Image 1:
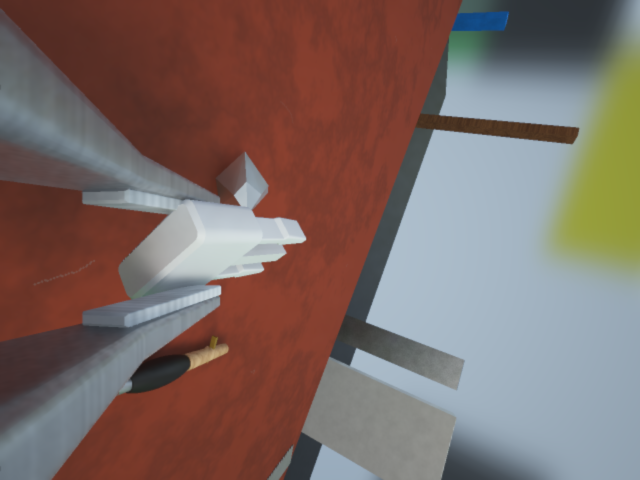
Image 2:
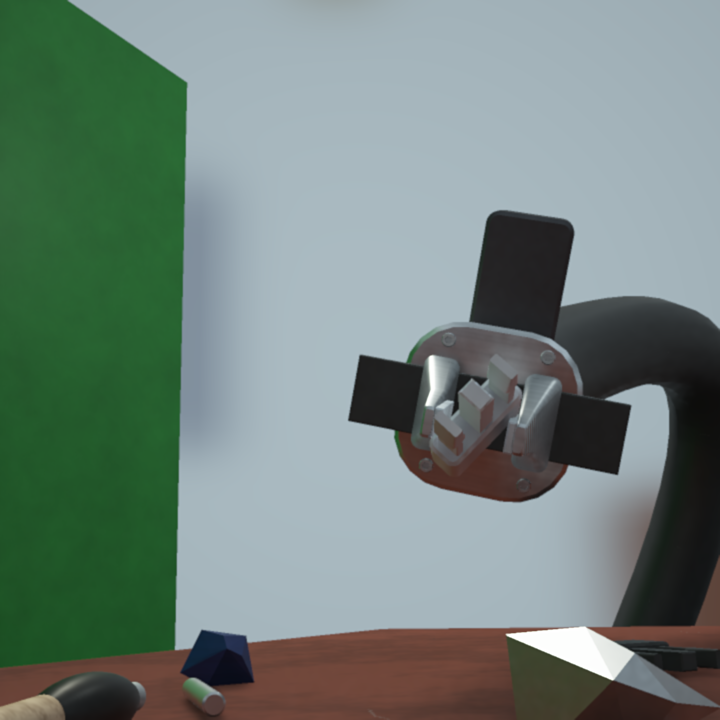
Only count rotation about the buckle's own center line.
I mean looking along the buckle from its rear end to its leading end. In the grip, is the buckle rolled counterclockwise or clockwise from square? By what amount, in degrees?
Counterclockwise, 32°

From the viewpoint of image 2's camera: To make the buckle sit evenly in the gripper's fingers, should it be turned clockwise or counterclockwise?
Counterclockwise

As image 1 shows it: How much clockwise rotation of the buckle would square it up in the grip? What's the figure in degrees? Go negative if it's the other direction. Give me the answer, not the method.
32

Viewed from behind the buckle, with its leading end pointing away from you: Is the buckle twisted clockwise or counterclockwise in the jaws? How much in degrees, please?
Counterclockwise, 32°
